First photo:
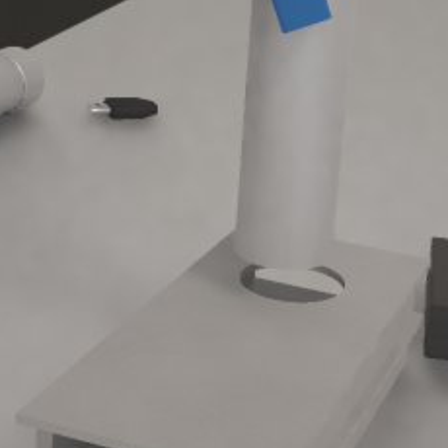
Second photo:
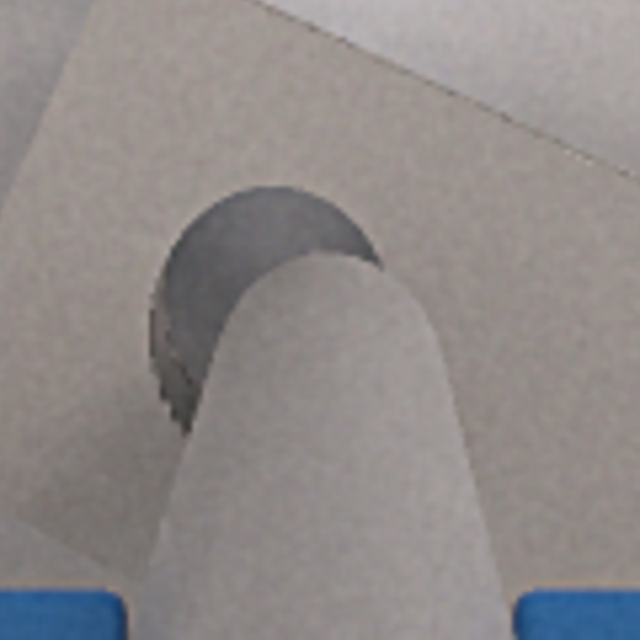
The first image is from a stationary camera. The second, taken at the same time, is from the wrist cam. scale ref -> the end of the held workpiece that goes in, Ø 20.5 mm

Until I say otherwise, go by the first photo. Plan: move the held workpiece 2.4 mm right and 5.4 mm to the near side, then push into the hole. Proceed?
Not yet. That move goes the wrong way. Shift the held workpiece 2.4 mm right and 5.4 mm to the far side. Then slide it straight in.
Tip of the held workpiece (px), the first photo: (283, 251)
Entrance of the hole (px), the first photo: (292, 280)
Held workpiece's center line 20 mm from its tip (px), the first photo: (290, 160)
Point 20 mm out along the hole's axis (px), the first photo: (300, 193)
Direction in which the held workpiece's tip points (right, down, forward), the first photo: [-0.09, 0.95, 0.29]
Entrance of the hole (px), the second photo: (271, 327)
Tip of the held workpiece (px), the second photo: (327, 390)
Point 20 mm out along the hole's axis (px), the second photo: (264, 386)
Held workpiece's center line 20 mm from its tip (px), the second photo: (326, 467)
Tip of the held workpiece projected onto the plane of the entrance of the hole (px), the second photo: (327, 364)
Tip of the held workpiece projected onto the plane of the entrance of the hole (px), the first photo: (280, 289)
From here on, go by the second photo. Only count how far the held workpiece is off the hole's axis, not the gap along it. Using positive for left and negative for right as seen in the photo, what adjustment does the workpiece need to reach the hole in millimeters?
+5.2 mm
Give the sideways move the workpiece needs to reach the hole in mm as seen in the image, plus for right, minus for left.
-5.2 mm
